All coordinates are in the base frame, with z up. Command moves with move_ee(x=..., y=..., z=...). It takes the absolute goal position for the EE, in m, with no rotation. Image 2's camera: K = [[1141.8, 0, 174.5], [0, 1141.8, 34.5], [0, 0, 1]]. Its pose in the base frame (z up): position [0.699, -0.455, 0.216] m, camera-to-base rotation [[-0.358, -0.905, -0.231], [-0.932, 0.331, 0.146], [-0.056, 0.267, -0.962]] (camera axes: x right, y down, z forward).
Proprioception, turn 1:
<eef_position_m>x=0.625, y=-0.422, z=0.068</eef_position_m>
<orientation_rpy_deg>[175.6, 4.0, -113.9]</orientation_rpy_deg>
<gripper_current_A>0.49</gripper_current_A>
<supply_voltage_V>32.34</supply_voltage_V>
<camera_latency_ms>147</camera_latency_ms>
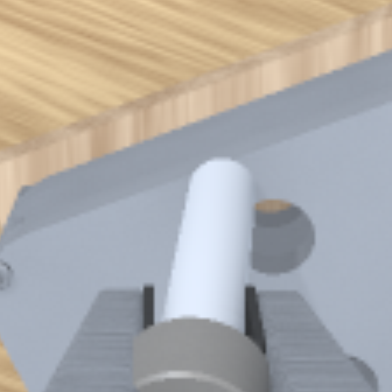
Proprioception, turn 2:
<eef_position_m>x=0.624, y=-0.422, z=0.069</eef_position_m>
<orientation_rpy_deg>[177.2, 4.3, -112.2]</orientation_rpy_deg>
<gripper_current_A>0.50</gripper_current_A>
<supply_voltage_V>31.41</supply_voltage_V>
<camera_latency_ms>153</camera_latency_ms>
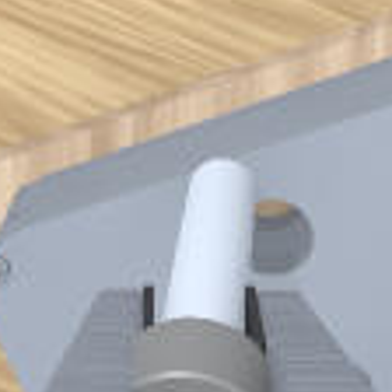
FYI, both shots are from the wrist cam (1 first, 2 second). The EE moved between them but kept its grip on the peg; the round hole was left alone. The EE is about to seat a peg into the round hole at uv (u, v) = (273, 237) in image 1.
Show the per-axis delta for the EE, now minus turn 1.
x=-0.001, y=0.000, z=0.001
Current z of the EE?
0.069
